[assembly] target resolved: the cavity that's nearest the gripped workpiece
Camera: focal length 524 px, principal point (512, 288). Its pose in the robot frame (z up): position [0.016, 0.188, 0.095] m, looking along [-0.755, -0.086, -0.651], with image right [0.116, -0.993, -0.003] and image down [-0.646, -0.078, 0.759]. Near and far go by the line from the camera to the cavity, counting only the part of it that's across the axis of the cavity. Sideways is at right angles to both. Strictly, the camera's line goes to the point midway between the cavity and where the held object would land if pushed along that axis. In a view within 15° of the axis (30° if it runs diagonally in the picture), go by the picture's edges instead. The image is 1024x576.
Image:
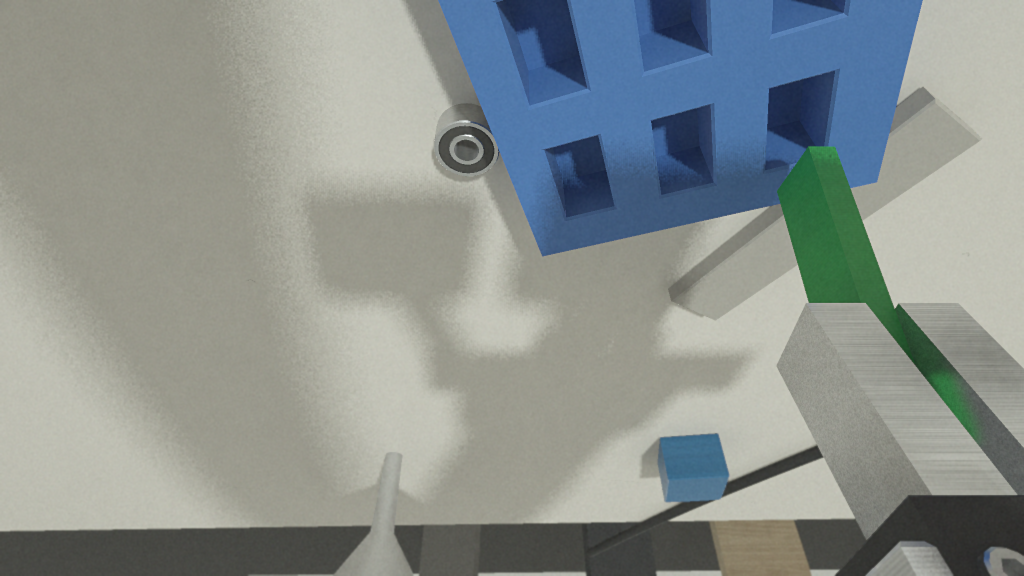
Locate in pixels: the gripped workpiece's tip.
(803, 167)
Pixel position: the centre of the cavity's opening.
(798, 126)
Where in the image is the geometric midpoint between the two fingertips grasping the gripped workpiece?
(857, 329)
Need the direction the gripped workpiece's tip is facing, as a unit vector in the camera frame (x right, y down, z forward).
[0.01, -0.89, 0.47]
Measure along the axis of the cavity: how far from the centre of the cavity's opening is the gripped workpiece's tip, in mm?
6 mm
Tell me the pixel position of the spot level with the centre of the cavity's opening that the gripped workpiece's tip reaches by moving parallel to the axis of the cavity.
(793, 151)
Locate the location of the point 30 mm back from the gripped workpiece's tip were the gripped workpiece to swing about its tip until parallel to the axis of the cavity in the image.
(864, 272)
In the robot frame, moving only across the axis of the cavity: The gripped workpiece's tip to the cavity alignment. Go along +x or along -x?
+x
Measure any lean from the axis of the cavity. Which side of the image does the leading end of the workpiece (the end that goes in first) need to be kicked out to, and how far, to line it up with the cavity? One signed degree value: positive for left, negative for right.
9°
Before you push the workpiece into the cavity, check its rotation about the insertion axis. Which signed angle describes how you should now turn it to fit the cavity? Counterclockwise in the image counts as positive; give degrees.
+18°
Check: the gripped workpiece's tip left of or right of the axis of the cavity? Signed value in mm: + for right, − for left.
-3
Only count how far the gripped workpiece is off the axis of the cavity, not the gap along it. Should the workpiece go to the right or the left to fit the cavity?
It should go to the right.
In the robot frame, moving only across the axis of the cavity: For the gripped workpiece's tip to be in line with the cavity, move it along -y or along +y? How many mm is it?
+y, 2 mm
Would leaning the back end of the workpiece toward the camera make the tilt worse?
No
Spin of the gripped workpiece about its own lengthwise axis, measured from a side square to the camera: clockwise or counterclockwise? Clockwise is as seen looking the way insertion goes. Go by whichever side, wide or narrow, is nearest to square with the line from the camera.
Clockwise
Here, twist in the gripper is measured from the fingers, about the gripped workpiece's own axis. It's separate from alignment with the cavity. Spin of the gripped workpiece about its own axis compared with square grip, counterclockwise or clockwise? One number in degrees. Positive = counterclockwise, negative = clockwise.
0
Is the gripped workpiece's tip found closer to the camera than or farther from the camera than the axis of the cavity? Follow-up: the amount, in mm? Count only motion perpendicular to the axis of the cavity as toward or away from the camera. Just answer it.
Farther, 6 mm
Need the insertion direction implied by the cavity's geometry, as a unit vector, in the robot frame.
[0.00, 0.00, -1.00]
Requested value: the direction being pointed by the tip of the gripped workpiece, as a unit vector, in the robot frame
[0.22, 0.02, -0.97]
